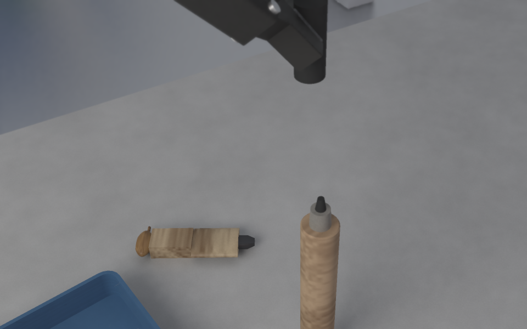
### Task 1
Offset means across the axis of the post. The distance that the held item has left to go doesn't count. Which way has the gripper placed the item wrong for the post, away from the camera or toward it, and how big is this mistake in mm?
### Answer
Away from the camera, 16.0 mm.
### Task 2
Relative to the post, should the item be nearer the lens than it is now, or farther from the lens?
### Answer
Nearer
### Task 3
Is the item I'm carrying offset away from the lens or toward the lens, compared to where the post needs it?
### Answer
It's offset away from the lens.
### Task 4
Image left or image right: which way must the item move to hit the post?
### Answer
Image right
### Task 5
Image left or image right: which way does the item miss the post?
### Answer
Image left
